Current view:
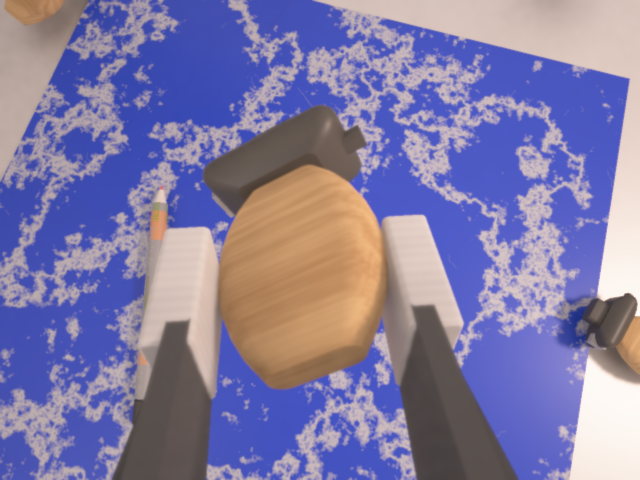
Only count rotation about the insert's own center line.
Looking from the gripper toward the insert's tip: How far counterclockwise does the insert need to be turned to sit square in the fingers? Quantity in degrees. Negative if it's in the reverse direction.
-26
